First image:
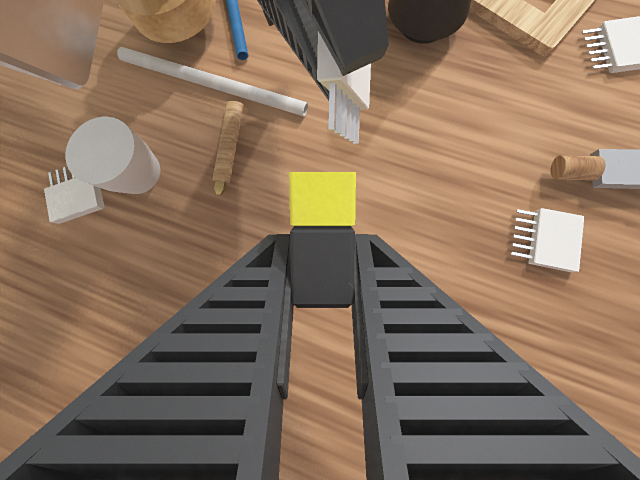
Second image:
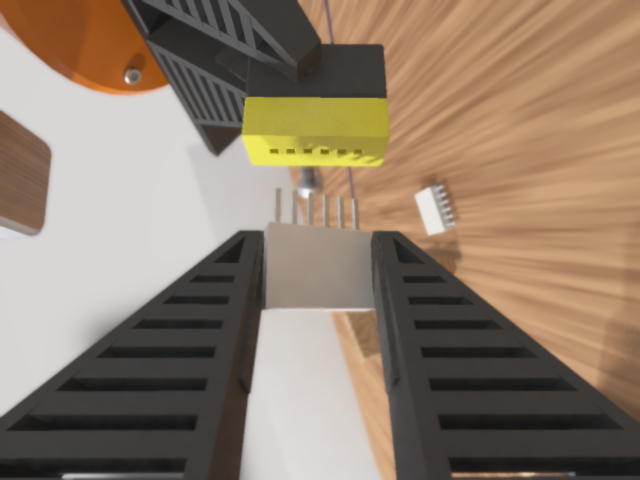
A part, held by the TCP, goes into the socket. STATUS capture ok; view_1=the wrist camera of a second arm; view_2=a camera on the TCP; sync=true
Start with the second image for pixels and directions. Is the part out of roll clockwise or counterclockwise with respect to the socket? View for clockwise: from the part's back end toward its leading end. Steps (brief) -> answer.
Across its leading end, its midline runs from (275, 188) to (357, 199)
Matched to the socket, that would run from (274, 194) to (361, 193)
So it's rolled about 20° clockwise
Answer: Clockwise
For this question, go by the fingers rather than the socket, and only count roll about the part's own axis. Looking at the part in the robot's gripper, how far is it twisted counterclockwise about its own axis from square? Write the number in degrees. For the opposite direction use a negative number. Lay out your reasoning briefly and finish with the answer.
Across its leading end, its midline runs from (275, 188) to (357, 199)
Square in the fingers, that would run from (274, 194) to (361, 193)
So it's rolled about 20° clockwise
Answer: -20
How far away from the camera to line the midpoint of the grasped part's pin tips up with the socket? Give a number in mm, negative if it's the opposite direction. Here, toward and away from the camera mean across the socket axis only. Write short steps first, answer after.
The second image: leading end at (318, 194), socket at (316, 151)
The first image: leading end at (345, 137), socket at (322, 174)
Let g be the gap along the axis, d the offset away from the second image's camera, and s the offset to the right in the second image
s ≈ 0.4 mm
In the second image it looks 8.8 mm out along the axis: 0.85 g + 0.53 d = 8.8
In the first image it looks 4.7 mm across the axis (right is positive): 1.0 d + 0.01 s = 4.7
Solving: g = 7.4 mm, d = 4.7 mm
Answer: -4.7
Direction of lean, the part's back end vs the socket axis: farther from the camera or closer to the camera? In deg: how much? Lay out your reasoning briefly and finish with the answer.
If it were straight, the part would be seen about 65° from end-on
It's seen about 67° from end-on
Its back end leans 67 - 65 = 2° farther from the camera, so its leading end points closer to the camera
Answer: Farther, 2°
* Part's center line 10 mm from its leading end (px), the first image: (347, 86)
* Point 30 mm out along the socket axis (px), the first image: (322, 17)
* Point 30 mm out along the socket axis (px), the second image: (315, 298)
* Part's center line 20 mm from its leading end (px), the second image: (319, 287)
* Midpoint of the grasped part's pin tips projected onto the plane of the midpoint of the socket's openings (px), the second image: (318, 163)
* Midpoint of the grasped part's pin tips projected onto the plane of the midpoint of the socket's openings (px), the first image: (345, 174)
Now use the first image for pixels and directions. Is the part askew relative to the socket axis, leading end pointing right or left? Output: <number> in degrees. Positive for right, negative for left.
-1
